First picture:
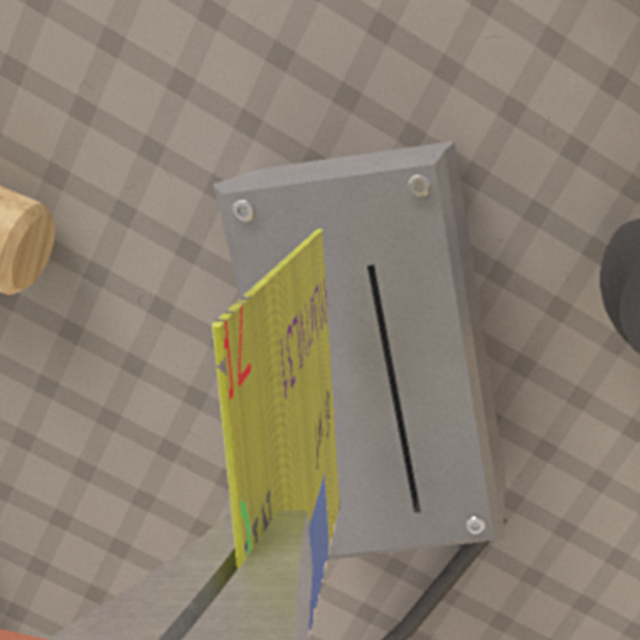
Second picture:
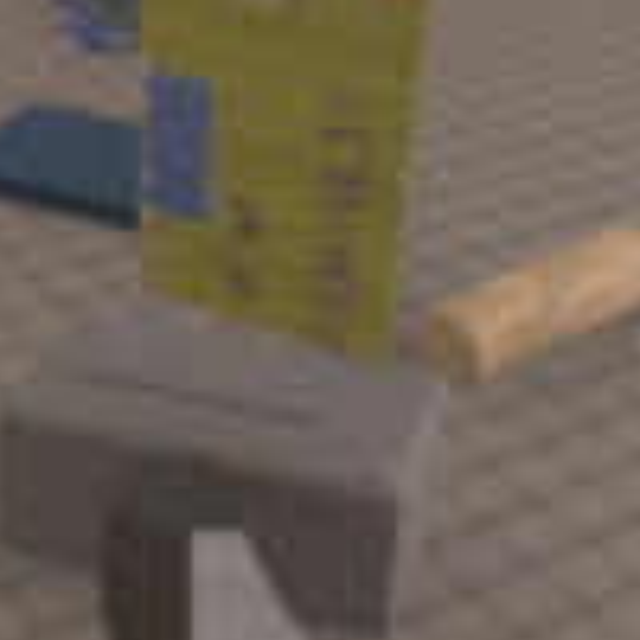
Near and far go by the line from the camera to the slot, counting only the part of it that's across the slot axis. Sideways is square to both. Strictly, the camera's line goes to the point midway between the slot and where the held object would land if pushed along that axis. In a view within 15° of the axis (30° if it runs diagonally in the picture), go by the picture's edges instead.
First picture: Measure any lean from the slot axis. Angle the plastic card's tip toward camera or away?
toward
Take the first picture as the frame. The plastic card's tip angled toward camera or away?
away
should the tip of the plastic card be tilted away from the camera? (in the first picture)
no
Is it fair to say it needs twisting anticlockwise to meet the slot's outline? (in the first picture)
Yes
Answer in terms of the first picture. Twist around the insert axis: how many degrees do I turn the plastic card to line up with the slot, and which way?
8°, counterclockwise
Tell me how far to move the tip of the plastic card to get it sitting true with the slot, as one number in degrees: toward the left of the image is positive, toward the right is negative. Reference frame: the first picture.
-3°
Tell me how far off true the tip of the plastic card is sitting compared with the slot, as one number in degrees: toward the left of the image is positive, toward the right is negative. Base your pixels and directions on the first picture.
3°
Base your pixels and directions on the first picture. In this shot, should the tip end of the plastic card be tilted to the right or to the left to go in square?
It should be tilted to the right.
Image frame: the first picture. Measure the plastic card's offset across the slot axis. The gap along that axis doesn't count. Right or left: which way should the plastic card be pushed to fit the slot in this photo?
It should be pushed to the right.
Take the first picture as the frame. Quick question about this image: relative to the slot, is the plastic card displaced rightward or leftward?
It's displaced leftward.
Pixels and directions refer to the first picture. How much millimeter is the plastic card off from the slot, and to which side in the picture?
13.4 mm to the left
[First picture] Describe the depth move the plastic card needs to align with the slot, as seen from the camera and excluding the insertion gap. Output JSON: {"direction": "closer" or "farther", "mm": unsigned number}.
{"direction": "farther", "mm": 2.9}
